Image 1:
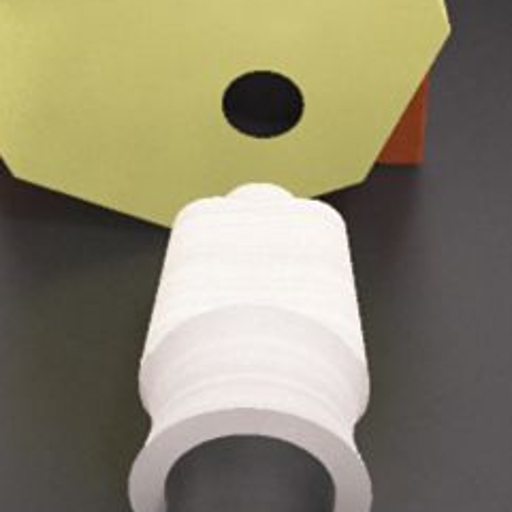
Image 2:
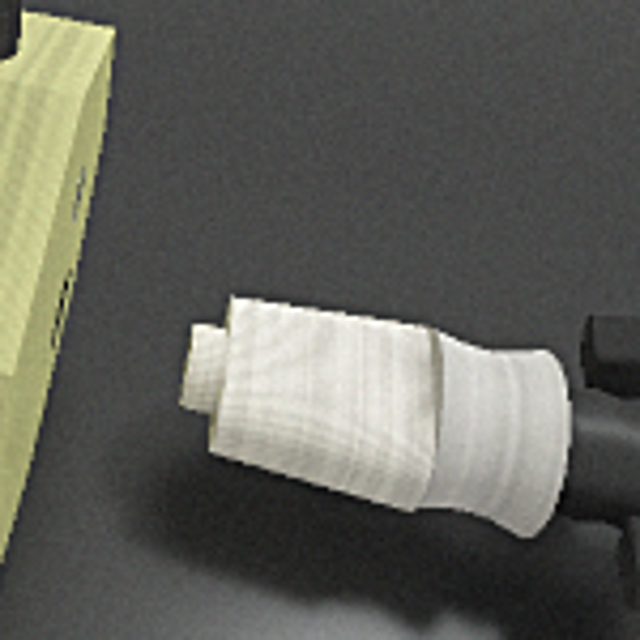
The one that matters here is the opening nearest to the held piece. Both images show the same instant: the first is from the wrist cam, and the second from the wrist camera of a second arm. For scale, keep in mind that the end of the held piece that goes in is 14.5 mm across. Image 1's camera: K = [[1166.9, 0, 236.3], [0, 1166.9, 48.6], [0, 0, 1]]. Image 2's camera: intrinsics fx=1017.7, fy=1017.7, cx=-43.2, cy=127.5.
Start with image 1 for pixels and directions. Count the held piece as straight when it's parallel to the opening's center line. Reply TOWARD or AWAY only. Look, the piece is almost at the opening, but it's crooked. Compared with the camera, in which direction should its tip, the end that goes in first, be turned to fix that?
TOWARD

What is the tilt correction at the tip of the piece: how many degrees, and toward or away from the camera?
3° toward the camera

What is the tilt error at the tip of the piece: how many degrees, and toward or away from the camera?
3° away from the camera

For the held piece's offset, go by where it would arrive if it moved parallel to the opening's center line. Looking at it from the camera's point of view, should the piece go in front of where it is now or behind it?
front
